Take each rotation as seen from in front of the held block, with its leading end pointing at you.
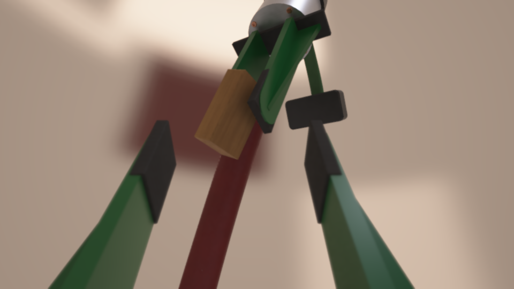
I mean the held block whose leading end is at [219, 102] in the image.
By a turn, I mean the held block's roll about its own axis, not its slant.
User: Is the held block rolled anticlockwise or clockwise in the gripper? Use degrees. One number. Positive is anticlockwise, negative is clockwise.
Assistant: -22

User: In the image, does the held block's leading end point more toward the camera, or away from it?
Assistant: toward
